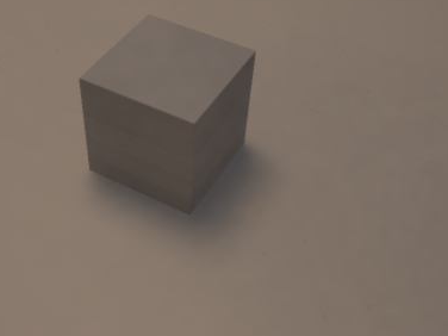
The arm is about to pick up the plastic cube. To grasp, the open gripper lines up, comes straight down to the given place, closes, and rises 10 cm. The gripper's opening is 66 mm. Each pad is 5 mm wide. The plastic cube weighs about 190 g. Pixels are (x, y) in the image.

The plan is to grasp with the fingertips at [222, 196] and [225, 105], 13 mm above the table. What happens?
It slips out as the fingers close.
